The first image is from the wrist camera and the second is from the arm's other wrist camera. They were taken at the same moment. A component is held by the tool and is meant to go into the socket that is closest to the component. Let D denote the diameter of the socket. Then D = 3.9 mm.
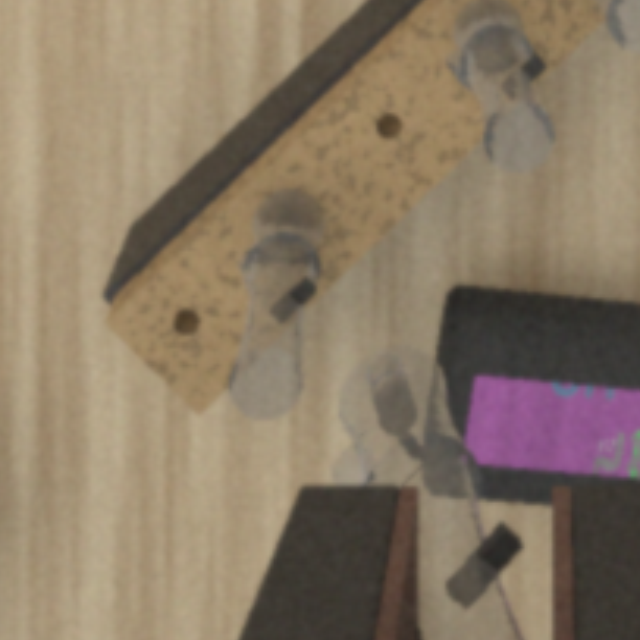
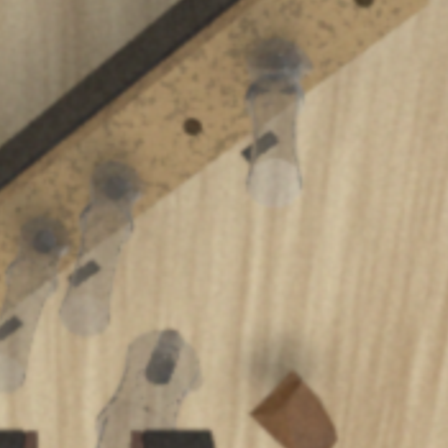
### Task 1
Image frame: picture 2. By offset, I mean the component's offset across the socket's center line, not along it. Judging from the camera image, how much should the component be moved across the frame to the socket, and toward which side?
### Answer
1.3 mm toward the left
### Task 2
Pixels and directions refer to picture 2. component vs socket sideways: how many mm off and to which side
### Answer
1.3 mm, right
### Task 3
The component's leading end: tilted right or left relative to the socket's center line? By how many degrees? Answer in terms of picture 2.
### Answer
9° right
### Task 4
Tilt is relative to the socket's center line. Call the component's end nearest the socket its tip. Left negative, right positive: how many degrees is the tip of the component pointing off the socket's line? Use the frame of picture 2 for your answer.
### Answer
9°
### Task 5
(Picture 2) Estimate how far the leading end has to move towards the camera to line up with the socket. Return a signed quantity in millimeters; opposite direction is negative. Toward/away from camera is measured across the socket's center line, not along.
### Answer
-0.8
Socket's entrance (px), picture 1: (389, 126)
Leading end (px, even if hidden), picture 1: (383, 371)
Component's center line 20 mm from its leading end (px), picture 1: (420, 486)
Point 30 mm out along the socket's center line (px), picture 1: (392, 207)
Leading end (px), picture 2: (171, 339)
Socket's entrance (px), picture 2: (192, 126)
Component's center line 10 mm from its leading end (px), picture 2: (155, 381)
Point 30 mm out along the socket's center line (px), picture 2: (181, 204)
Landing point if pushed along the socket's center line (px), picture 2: (199, 123)
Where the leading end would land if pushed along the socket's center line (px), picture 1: (380, 131)
